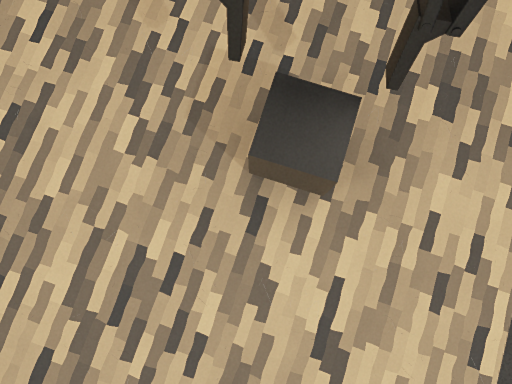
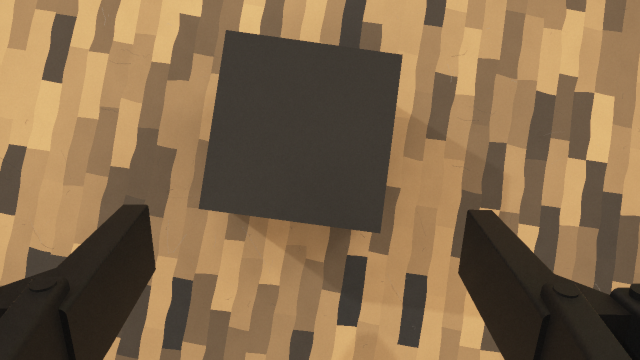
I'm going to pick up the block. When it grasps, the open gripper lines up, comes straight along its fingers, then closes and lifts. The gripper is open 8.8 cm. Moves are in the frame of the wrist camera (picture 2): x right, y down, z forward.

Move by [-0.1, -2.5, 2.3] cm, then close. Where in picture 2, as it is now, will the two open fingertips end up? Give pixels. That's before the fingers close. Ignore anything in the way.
[172, 153] and [438, 158]

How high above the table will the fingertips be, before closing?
4.6 cm

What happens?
It's held firmly, and lifts cleanly.

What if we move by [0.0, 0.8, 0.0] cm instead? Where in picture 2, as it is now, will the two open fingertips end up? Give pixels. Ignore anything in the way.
[152, 267] and [462, 271]

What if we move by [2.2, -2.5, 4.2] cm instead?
[250, 156] and [486, 160]
